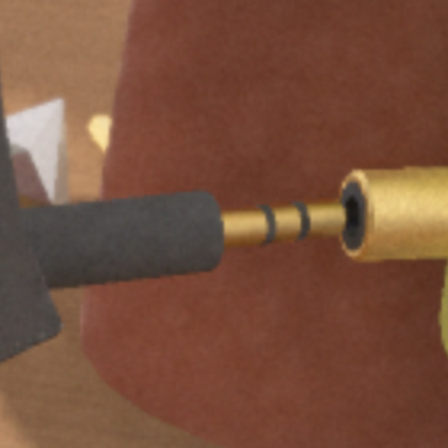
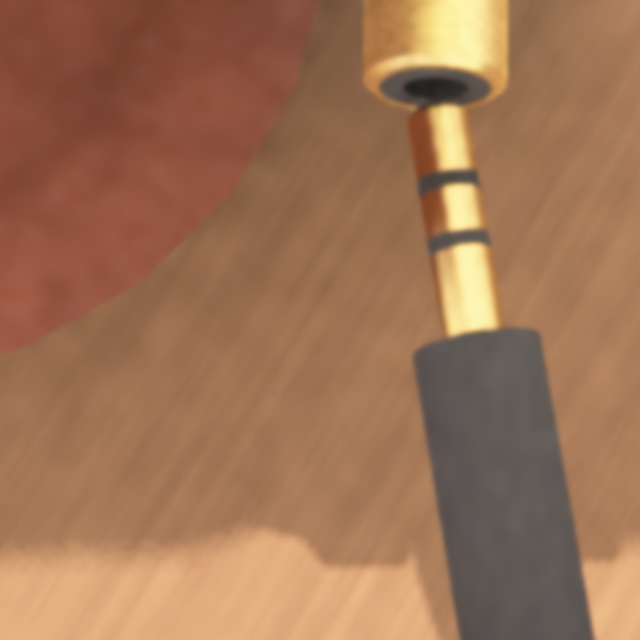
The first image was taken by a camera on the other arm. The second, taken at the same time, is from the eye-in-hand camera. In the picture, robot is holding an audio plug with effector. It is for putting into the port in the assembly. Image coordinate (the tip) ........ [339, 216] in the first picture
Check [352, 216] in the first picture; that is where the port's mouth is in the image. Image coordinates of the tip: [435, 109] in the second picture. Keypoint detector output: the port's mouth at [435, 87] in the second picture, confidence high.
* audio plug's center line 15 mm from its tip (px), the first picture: [195, 232]
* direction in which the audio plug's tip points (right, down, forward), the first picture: [0.91, -0.16, 0.39]
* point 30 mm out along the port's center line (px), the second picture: [432, 615]
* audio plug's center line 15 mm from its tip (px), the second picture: [479, 362]
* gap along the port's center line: 1.3 mm
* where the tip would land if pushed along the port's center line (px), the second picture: [435, 87]
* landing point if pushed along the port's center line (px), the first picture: [352, 216]

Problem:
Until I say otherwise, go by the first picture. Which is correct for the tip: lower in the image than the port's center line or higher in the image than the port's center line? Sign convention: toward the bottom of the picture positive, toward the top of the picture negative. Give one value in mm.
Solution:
0.0

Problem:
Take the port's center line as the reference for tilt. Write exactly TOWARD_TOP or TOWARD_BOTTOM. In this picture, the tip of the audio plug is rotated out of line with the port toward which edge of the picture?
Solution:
TOWARD_TOP

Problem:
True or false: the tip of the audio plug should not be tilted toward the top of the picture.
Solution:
True

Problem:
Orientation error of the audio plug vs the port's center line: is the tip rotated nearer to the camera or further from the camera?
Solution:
further

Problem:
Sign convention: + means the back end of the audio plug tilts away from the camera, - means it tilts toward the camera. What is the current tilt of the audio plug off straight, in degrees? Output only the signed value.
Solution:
-9

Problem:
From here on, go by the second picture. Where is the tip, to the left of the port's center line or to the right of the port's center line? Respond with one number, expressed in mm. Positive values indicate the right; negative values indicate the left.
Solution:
0.0
